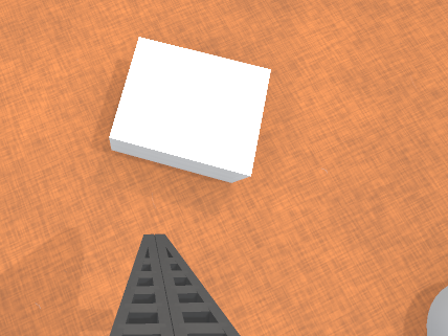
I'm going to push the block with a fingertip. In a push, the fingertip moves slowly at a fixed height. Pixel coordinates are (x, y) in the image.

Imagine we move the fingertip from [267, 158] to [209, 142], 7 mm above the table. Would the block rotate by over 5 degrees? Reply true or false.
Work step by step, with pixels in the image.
In the image, it goes mostly left.
The center of mass is at [186, 112]. Projected to the push's height, it's at [183, 116].
The push's line passes below the center of mass.
Pushing left, below the center of mass, turns it clockwise.
Answer: true
